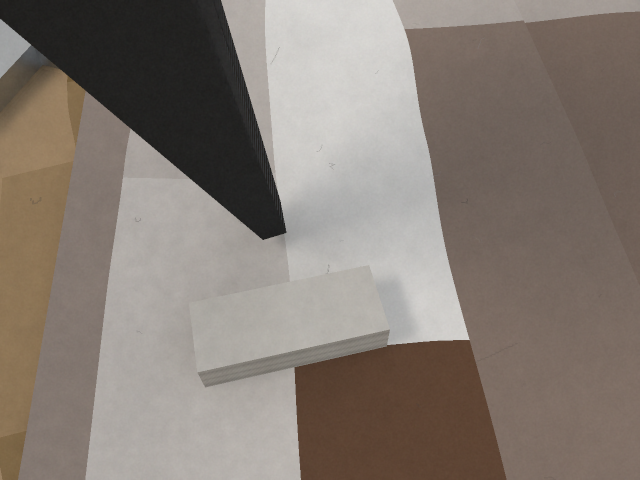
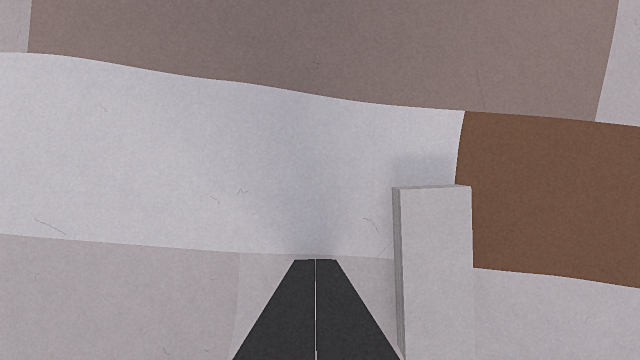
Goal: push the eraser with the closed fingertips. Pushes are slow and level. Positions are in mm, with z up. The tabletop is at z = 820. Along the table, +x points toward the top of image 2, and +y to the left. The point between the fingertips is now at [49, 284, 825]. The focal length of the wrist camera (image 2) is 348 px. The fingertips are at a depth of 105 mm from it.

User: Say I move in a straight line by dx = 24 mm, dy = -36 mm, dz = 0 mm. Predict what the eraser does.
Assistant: It slides, and turns clockwise by about 30° (seen from above).

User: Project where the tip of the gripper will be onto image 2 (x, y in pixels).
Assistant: [435, 187]

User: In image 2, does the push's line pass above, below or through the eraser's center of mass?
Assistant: Above it

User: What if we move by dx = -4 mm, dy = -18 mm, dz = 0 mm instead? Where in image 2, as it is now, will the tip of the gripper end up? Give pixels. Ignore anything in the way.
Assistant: [373, 280]

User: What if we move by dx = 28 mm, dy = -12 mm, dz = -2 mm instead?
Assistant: [355, 174]
